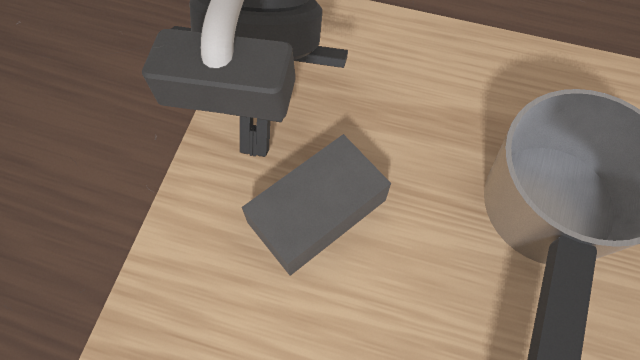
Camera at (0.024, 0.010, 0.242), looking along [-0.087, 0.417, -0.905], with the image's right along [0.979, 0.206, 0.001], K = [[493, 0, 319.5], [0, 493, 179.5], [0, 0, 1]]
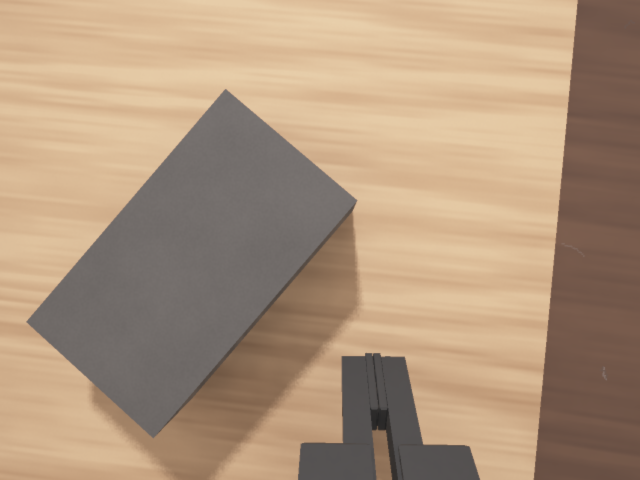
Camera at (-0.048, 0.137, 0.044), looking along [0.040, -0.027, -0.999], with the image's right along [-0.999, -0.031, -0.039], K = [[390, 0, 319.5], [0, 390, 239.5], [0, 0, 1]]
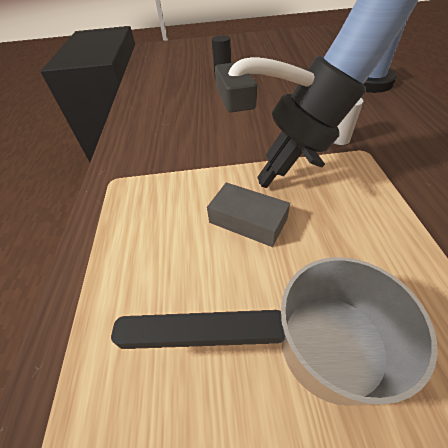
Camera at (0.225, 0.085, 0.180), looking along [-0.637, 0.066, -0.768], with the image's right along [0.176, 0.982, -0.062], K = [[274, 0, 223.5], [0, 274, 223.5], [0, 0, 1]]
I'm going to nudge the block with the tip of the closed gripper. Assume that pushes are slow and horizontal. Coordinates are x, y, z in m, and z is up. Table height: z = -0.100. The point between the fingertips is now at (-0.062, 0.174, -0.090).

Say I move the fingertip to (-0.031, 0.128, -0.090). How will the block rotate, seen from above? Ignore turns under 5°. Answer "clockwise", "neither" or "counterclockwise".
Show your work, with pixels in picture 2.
The push goes from (372, 363) to (285, 224).
In picture 2, it goes mostly up.
The center of mass is at (207, 260). Projected to the push's height, it's at (212, 260).
The push's line passes right of the center of mass.
Pushing up, right of the center of mass, turns it counterclockwise.
Answer: counterclockwise
